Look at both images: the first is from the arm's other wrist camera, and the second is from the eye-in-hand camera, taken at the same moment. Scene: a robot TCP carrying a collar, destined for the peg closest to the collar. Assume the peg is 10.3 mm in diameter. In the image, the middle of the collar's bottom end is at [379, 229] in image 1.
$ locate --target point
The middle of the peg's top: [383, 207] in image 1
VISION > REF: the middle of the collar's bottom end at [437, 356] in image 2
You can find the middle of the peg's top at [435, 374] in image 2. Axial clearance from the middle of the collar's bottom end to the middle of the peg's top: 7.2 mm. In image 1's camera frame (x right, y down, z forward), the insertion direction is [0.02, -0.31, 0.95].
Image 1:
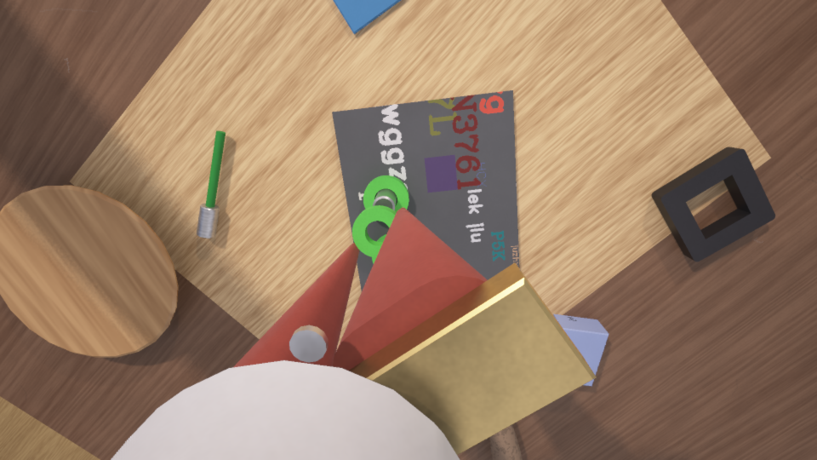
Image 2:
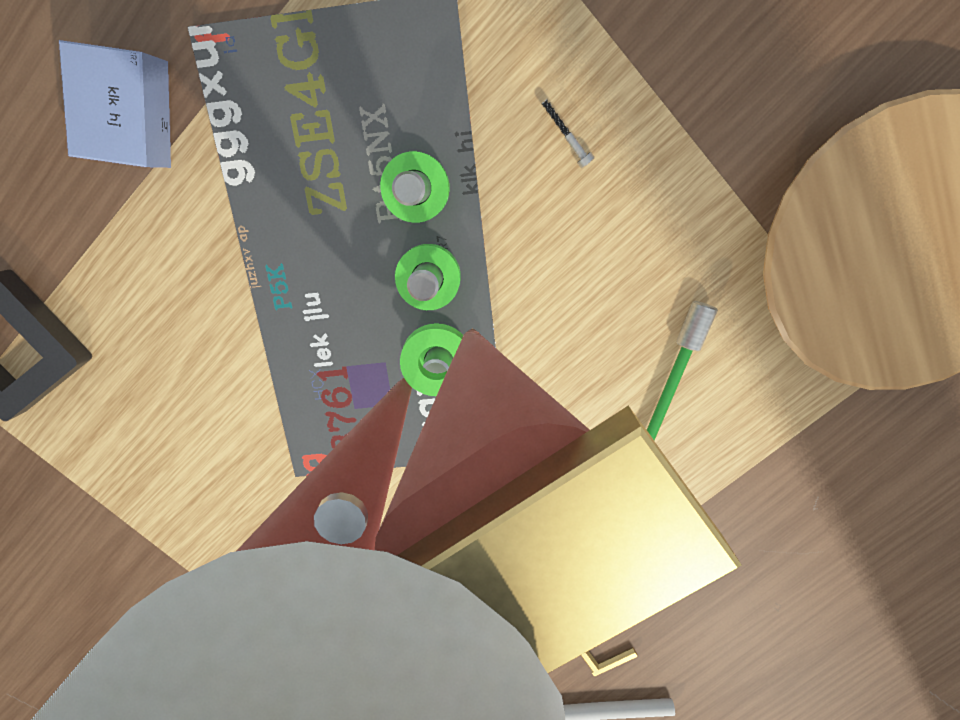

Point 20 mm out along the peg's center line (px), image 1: [379, 219]
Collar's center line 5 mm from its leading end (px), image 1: [378, 232]
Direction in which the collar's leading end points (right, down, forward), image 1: [0.06, -0.26, 0.96]
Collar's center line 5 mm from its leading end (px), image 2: [436, 362]
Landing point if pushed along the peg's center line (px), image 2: [439, 350]
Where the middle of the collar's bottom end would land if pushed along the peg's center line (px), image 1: [380, 225]
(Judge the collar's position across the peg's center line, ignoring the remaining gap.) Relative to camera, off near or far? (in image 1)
Far
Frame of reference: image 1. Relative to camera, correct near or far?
Near
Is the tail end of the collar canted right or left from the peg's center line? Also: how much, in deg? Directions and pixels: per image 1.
2.7° left
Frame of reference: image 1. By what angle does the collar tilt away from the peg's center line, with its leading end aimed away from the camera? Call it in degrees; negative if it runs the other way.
1.8
